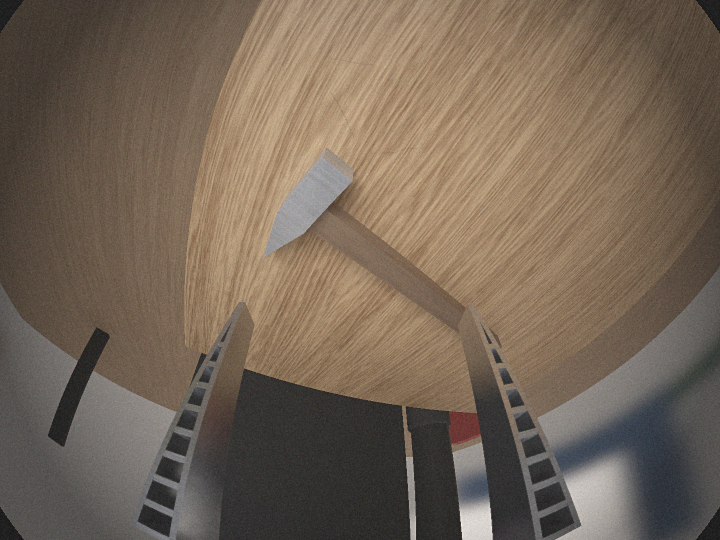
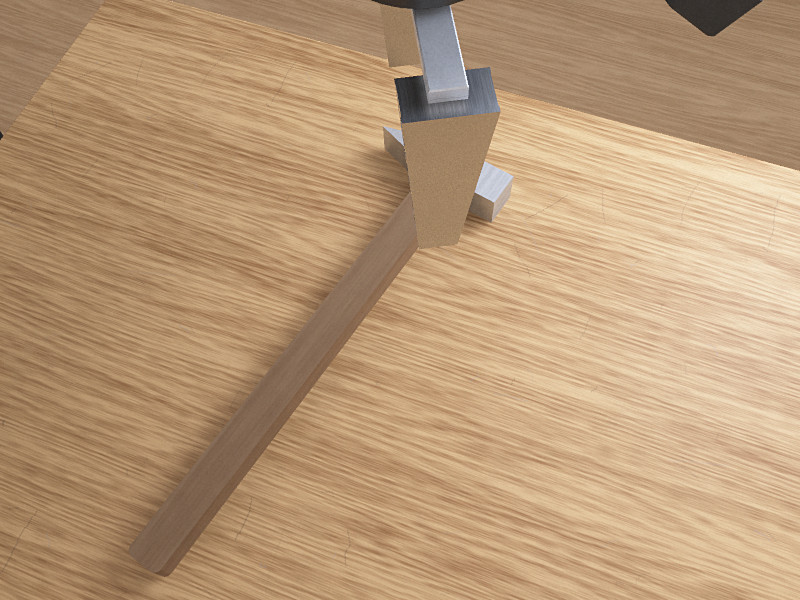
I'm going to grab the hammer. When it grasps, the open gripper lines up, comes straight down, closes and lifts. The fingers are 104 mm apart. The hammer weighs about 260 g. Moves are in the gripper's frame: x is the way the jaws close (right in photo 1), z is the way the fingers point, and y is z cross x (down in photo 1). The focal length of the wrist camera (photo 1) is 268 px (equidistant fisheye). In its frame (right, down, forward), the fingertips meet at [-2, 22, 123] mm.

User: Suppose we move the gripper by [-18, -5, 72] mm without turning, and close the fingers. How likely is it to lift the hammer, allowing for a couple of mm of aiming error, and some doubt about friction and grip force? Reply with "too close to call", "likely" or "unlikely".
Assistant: too close to call

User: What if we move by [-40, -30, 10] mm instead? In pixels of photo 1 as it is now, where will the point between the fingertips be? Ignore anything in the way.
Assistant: [263, 253]

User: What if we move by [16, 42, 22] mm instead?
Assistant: [382, 331]

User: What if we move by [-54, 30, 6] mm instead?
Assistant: [263, 338]

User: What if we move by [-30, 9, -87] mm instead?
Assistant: [271, 512]
